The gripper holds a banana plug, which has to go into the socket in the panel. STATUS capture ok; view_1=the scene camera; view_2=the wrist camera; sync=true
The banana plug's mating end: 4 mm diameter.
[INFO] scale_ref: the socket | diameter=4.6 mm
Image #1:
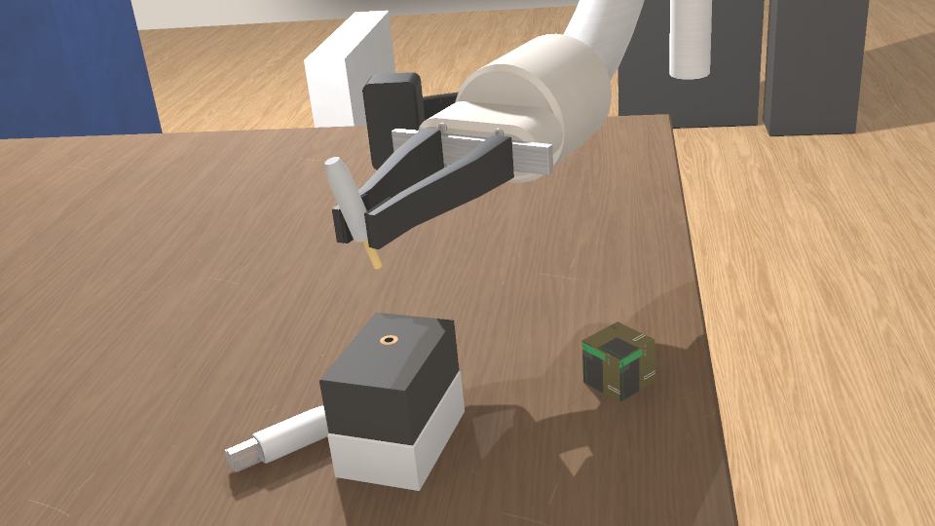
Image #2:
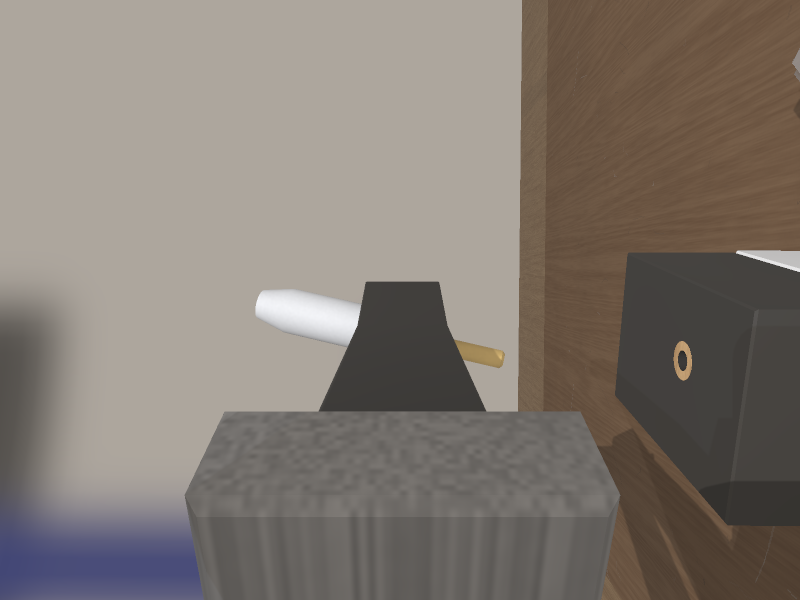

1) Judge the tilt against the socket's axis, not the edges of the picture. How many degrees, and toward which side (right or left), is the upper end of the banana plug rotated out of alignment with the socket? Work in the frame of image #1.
13.5° to the left
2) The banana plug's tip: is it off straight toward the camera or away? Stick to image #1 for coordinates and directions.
Away, by 3.6°.
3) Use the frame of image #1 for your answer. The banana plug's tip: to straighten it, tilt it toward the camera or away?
Toward, by 3.6°.
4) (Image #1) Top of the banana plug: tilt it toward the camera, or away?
Away
